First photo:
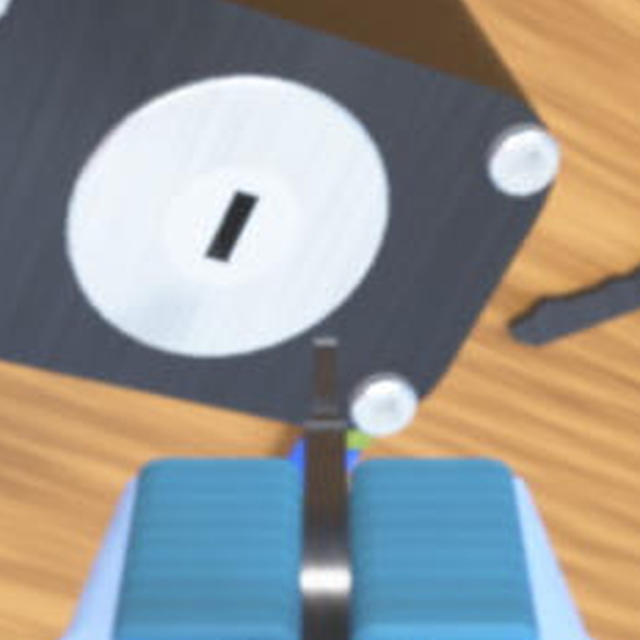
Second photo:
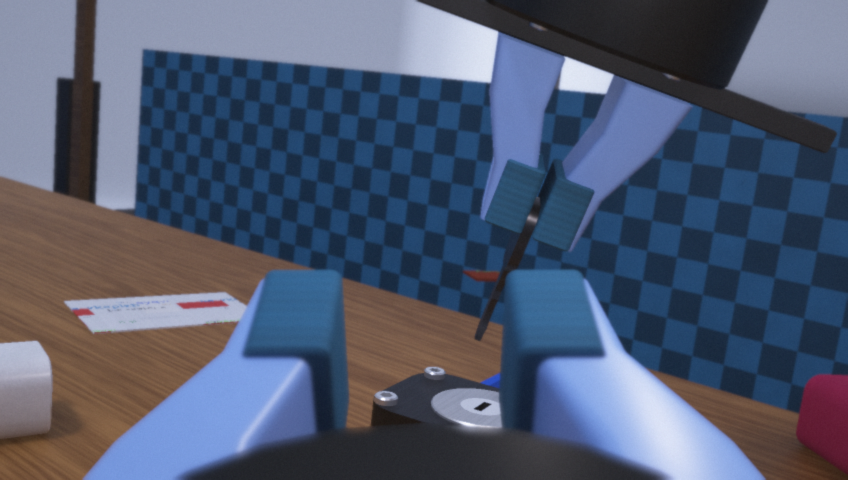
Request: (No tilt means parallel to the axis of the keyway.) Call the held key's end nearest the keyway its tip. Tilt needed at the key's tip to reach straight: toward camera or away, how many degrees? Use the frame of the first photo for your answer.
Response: Toward, 12.6°

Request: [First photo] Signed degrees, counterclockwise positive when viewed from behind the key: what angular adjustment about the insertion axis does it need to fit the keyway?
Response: -24.6

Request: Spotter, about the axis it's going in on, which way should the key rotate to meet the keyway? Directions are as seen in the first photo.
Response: Clockwise

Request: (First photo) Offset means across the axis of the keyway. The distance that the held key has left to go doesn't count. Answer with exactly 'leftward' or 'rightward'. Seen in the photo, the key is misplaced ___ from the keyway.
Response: rightward

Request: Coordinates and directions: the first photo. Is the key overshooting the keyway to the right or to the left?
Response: right

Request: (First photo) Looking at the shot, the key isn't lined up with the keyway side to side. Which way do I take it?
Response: Left

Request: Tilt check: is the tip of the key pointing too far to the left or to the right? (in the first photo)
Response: right

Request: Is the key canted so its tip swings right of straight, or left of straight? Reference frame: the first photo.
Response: Right
